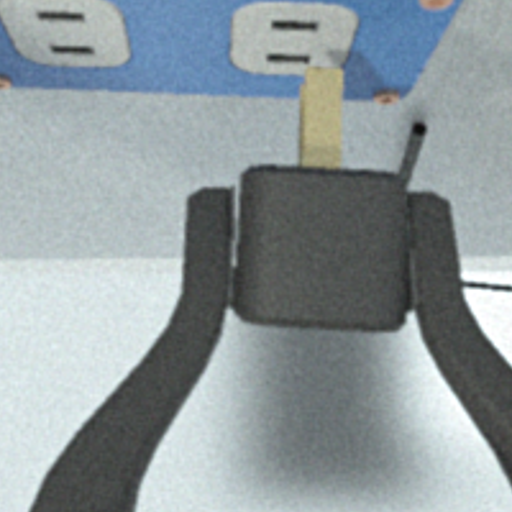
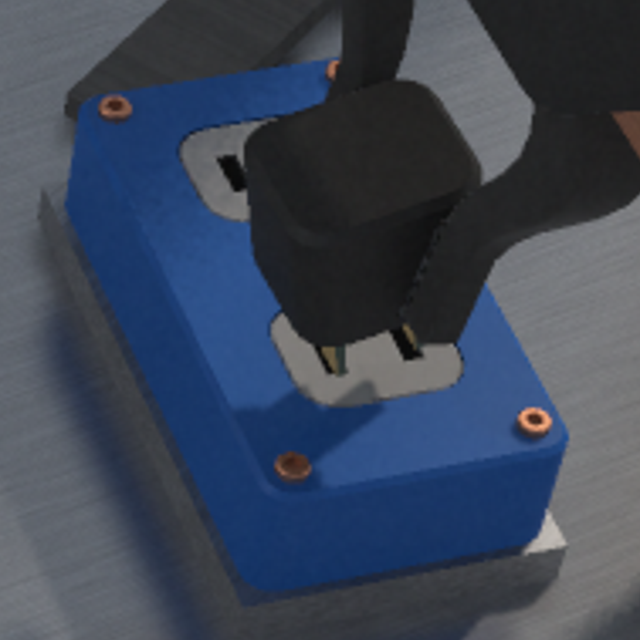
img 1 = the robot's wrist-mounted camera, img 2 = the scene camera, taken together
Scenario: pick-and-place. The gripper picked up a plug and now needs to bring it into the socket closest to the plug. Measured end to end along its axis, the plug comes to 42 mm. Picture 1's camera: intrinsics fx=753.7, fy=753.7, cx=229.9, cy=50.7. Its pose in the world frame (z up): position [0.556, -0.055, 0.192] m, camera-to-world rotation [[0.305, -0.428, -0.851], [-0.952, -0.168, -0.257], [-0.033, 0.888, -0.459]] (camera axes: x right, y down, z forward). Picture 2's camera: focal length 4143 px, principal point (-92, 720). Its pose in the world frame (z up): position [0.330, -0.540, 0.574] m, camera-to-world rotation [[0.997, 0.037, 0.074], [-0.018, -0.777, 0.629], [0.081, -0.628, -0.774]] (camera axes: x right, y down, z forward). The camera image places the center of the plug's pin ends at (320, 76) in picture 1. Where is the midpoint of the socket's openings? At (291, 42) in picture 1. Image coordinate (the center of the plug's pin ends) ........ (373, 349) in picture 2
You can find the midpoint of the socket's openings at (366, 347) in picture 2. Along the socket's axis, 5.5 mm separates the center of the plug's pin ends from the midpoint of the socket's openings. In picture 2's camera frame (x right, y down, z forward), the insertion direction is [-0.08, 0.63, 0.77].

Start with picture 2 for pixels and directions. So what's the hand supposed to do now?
Swing the plug's back end 11 degrees right and 5 degrees away from the camera, pivoting on its tip. Shift the plug 1.0 mm left and 5.7 mm away from the camera. Then guide it straight in.
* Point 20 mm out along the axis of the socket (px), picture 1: (291, 147)
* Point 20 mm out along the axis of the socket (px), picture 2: (389, 253)
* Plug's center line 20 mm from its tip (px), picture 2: (367, 259)
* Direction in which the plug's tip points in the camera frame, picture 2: [0.13, 0.59, 0.80]
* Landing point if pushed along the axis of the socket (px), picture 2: (366, 374)
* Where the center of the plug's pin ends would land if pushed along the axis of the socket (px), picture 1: (319, 49)
